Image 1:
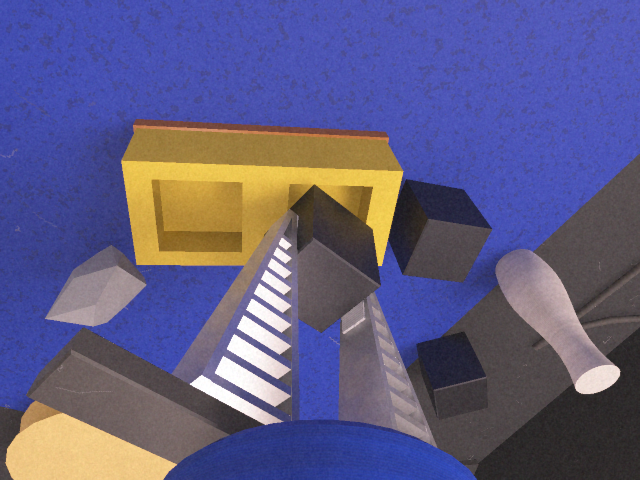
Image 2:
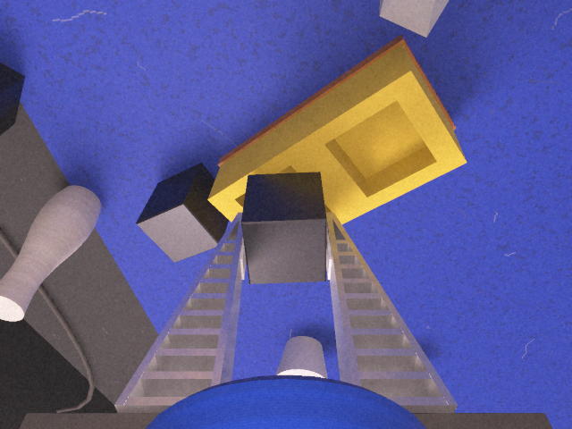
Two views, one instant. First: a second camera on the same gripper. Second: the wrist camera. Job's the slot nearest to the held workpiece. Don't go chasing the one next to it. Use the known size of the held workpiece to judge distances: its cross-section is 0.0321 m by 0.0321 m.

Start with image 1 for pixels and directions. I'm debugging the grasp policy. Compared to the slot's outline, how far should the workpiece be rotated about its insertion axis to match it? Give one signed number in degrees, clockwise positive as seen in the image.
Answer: -35°
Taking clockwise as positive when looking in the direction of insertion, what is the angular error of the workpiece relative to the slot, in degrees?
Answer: 35°
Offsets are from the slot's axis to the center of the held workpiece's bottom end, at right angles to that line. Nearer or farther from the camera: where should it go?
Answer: nearer
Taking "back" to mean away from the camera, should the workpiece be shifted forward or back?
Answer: forward
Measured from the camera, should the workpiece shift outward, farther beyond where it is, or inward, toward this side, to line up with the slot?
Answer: Inward
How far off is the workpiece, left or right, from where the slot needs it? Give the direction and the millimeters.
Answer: 4.6 mm left
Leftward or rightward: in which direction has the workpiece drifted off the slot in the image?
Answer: Leftward
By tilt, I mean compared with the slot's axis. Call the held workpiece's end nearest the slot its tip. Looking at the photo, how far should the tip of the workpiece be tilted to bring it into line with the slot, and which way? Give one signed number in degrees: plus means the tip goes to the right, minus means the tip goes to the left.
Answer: -7°
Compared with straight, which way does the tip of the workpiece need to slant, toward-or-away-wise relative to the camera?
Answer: Toward the camera
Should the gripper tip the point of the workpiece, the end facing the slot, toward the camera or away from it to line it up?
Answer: Toward the camera
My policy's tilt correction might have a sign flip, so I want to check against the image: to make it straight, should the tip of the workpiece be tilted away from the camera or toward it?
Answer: The tip should be tilted toward the camera.
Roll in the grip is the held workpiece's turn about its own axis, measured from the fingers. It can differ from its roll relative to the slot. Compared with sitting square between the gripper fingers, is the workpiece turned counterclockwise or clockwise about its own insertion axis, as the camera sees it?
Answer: Counterclockwise
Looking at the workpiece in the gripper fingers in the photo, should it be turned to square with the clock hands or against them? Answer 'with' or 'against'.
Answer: with
